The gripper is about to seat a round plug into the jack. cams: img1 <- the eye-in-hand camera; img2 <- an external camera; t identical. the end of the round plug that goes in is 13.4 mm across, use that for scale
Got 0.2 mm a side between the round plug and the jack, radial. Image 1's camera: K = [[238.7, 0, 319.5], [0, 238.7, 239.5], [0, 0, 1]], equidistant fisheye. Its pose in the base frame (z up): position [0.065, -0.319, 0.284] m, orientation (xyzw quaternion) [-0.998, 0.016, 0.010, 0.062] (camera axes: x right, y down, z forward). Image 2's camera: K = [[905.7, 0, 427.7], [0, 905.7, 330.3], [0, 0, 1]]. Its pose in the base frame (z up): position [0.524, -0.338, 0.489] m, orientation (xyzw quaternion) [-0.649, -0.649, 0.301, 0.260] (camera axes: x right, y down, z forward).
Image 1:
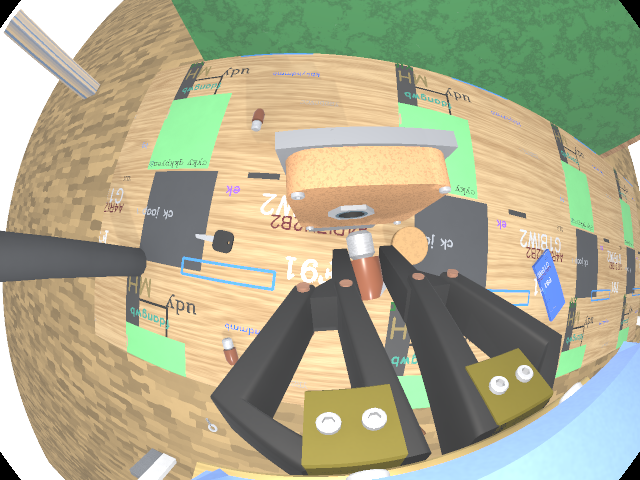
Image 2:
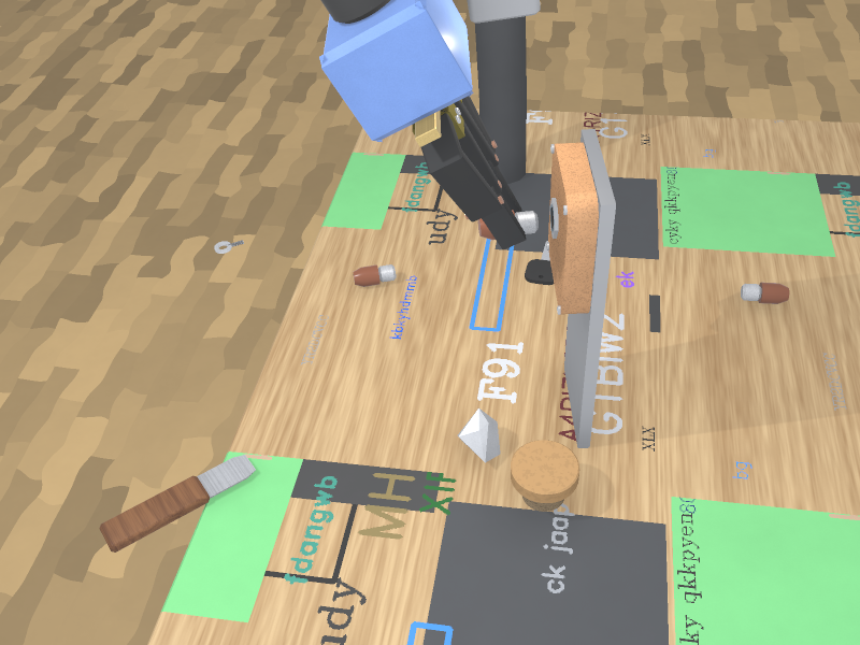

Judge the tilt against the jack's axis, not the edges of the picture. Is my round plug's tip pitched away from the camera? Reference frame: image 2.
Yes.
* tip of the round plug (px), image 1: (357, 232)
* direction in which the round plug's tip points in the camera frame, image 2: [0.99, -0.11, 0.06]

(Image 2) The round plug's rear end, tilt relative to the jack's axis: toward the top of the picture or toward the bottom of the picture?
down

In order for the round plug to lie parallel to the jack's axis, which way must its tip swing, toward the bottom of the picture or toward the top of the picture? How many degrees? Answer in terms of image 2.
3° down
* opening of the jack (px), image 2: (552, 218)
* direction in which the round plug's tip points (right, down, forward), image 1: [-0.17, -0.98, 0.14]
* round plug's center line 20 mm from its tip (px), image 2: (503, 224)
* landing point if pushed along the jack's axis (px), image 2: (552, 220)
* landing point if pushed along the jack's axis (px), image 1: (356, 214)
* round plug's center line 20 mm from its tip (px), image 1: (365, 270)
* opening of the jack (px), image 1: (351, 214)
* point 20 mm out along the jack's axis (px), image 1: (354, 252)
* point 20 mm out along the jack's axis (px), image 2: (518, 220)

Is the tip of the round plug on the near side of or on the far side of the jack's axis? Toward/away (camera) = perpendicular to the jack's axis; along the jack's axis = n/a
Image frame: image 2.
near side
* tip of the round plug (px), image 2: (536, 221)

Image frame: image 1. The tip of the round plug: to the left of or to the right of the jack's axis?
right

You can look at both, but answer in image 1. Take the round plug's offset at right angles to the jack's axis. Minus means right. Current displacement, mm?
-2.5 mm

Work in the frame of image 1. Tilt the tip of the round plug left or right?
Right
